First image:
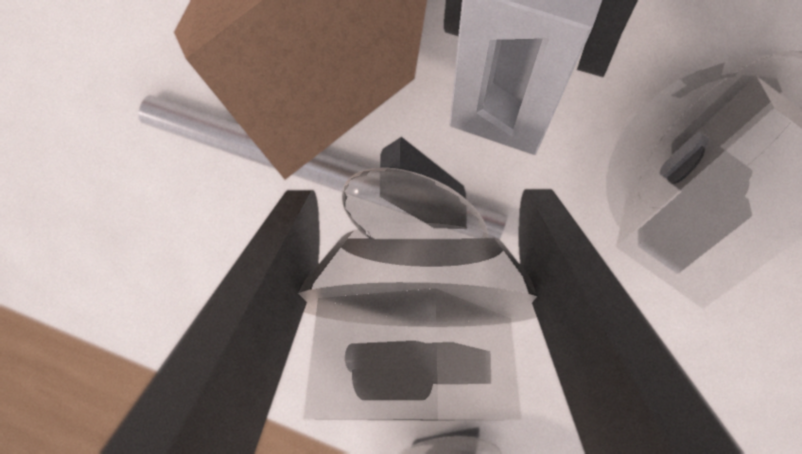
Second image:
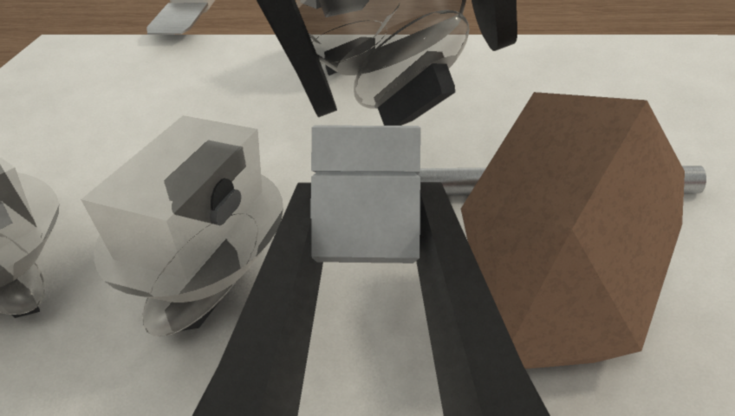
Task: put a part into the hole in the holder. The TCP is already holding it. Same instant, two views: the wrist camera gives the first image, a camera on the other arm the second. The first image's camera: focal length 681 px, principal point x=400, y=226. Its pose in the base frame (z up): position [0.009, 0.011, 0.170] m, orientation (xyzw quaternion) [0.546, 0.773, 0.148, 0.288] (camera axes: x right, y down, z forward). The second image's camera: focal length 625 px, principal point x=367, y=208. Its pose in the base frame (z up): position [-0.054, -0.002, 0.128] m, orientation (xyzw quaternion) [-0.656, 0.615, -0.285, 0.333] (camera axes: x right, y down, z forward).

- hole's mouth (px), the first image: x=505, y=88
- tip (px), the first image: x=422, y=165
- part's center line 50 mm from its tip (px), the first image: x=423, y=416
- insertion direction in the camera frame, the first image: [0.36, -0.90, 0.25]
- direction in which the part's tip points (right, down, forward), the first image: [0.01, -0.96, 0.27]
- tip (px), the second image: x=422, y=110
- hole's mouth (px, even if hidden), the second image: x=371, y=139
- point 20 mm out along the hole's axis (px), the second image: x=372, y=45
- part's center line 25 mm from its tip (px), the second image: x=387, y=17
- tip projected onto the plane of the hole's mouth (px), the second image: x=422, y=150
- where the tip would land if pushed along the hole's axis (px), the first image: x=439, y=124

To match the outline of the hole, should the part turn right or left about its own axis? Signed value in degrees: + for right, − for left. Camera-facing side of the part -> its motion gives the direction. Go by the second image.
-25

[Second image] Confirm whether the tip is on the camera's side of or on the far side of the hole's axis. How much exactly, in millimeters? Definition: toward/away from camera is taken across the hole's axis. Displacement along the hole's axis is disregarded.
far side, 24.0 mm

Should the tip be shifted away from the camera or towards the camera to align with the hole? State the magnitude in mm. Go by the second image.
towards, 24.0 mm

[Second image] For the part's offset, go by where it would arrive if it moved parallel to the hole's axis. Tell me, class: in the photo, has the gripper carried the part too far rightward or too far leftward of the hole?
It has carried it too far rightward.

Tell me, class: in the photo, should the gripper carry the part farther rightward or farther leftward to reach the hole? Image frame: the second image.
It should carry it farther leftward.

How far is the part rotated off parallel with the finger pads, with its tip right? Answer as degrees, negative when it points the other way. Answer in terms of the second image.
0

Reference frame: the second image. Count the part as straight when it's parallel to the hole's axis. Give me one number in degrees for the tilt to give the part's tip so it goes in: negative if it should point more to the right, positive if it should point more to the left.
+21°

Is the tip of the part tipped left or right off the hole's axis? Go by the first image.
left

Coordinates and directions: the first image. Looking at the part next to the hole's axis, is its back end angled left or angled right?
right
